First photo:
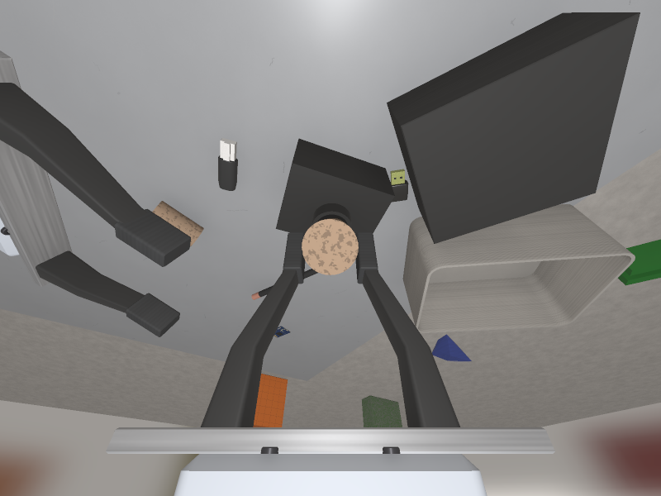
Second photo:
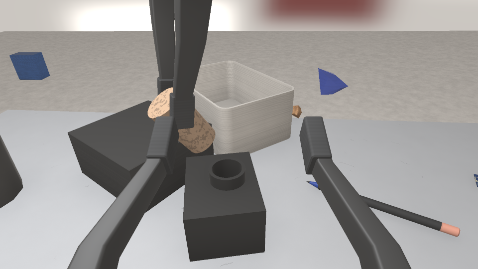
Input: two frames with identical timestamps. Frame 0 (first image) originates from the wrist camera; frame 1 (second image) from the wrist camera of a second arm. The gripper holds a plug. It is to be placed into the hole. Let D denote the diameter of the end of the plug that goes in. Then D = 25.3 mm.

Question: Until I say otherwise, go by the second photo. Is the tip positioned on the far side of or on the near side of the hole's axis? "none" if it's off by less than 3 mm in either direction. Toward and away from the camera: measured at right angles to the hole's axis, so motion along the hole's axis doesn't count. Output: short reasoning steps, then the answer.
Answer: The second photo: tip at x=202, y=139, hole at x=226, y=168
The first photo: tip at x=332, y=236, hole at x=331, y=227
Let g be the gap along the axis, d the offset away from the second photo's camera, and s the offset to the right in the second photo
s ≈ -18.1 mm
In the second photo it looks 22.5 mm out along the axis: 0.8 g + 0.6 d + 0.03 s = 22.5
In the first photo it looks 0.6 mm across the axis (right is positive): 0.94 d - 0.34 s = 0.6
Solving: g = 33.2 mm, d = -5.9 mm
Answer: Near side
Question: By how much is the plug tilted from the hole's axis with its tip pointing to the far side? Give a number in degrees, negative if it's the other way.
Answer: +15
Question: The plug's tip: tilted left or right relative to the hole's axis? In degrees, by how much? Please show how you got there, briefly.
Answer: Tip at x=202, y=139
30 mm back along its center line: x=177, y=116
If it were straight, that would be at x=198, y=104
The difference has a component of 21.9 px left
At about 1.43 px/mm, that's 21.9 / 1.43 = 15.3 mm
Its tail end leans asin(15.3 / 30) = 31° that way, so its tip points right
Answer: Right, 31°
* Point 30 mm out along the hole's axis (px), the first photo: x=331, y=254
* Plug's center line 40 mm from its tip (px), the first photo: x=330, y=246
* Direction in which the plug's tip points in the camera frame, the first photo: [0.04, -0.16, 0.99]
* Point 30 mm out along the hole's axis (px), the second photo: x=225, y=137
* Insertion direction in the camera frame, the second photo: [0.02, 0.86, 0.50]
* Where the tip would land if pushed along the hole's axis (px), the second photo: x=205, y=174
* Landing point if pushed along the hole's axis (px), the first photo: x=332, y=207
